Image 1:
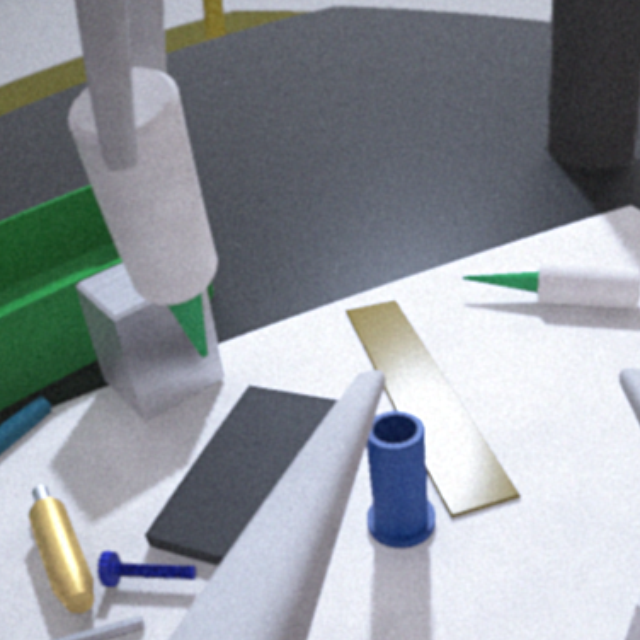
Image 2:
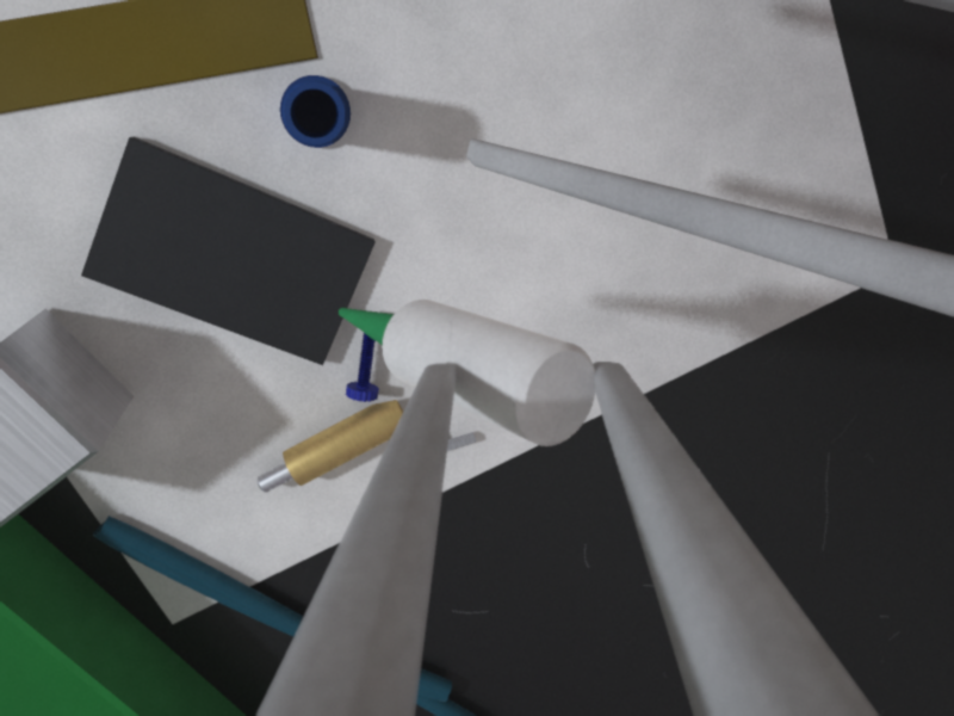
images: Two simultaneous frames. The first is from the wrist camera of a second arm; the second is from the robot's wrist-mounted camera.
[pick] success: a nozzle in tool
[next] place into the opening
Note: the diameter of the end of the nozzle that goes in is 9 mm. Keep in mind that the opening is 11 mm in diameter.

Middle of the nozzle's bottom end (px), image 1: (204, 353)
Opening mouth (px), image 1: (395, 428)
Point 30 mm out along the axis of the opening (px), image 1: (388, 323)
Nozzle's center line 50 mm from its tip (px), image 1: (149, 194)
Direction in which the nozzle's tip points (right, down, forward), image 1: [-0.12, 0.47, 0.87]
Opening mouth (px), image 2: (314, 113)
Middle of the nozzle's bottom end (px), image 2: (342, 311)
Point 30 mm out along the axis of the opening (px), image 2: (313, 115)
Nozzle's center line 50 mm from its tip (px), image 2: (482, 365)
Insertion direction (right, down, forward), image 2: [-0.18, -0.30, 0.94]
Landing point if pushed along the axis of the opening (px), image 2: (339, 282)
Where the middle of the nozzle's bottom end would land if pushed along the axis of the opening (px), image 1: (230, 459)
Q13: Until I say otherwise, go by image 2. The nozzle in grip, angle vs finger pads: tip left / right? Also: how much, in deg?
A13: Left, 37°
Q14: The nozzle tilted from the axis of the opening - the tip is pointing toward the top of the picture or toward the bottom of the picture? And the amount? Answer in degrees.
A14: Down, 1°
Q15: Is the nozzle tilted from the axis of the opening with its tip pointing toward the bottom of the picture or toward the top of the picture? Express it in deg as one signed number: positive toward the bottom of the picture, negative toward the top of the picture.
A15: 1
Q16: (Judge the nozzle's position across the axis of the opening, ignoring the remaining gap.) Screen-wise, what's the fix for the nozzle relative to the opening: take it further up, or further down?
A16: Take it further up on the screen.
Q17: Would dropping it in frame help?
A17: No
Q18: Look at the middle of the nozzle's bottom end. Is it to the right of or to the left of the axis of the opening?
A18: Right
